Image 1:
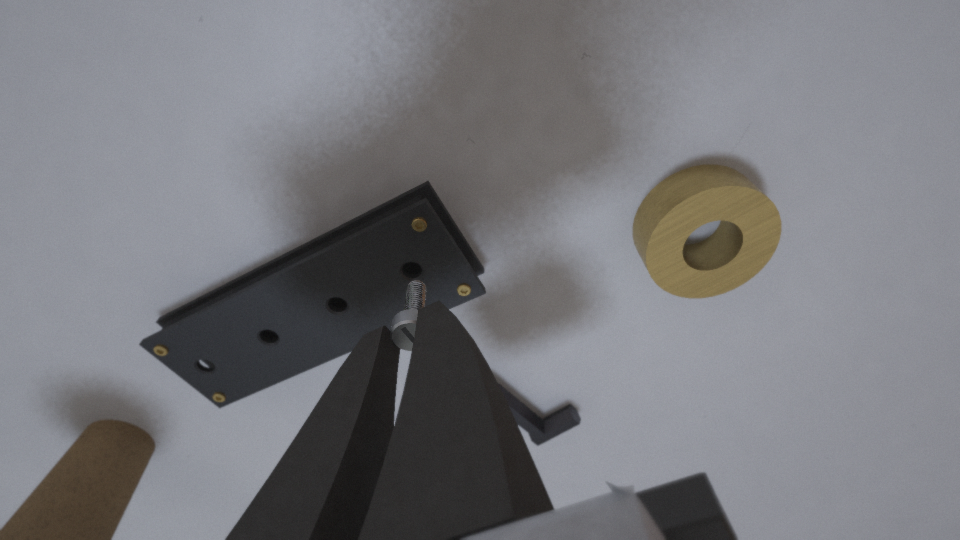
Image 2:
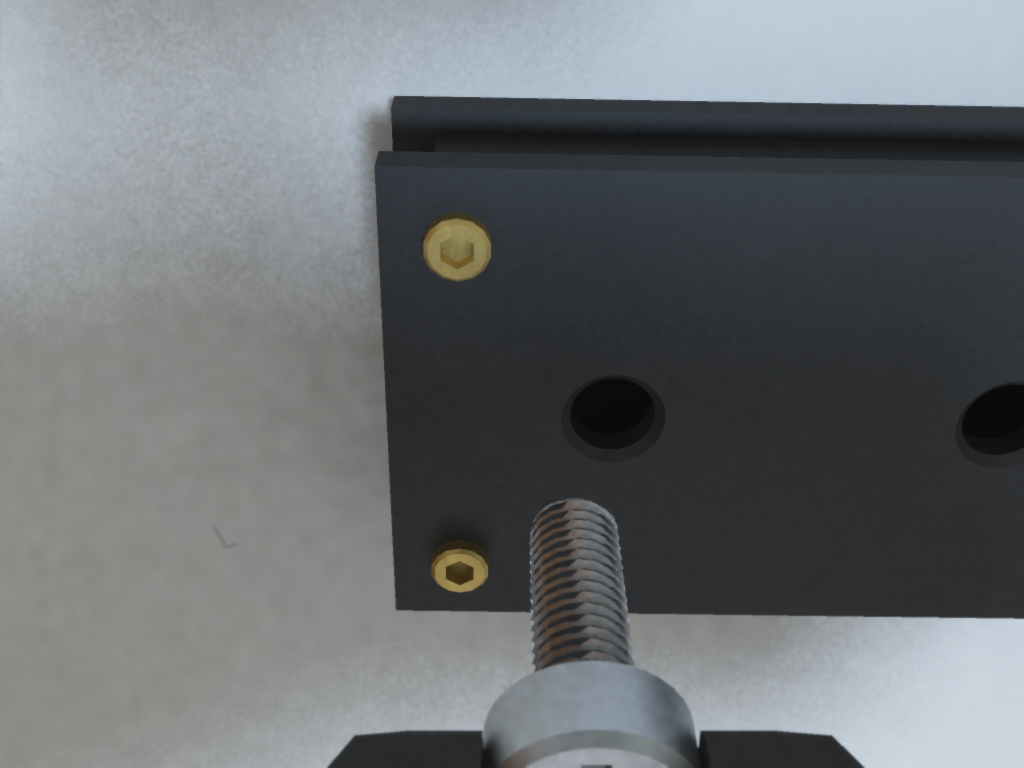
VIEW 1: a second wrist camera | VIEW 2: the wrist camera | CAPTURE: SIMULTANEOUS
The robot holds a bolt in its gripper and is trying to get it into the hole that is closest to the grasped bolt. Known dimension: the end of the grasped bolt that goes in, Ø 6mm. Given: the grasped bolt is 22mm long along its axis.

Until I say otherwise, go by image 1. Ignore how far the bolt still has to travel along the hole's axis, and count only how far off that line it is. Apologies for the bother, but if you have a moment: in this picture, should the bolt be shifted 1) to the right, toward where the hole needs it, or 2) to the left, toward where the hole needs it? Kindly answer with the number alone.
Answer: 2

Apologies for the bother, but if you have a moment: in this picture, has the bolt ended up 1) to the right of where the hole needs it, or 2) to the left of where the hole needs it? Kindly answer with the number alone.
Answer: 1

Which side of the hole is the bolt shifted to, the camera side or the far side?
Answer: The camera side, 2.9 mm.

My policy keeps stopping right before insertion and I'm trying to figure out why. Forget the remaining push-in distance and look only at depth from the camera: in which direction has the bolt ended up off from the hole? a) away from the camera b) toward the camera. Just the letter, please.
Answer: b
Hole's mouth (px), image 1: x=411, y=271
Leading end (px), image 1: x=416, y=287
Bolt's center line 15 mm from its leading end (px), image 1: x=413, y=319
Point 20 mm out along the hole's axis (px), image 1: x=406, y=310
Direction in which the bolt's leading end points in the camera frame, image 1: [-0.03, -0.57, 0.82]
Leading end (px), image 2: x=573, y=530
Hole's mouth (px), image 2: x=613, y=419
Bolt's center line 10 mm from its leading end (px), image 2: x=581, y=638
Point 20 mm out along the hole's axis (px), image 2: x=638, y=602
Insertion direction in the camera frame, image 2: [0.00, -0.52, 0.85]
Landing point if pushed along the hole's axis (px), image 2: x=566, y=429
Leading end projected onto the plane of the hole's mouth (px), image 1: x=419, y=265
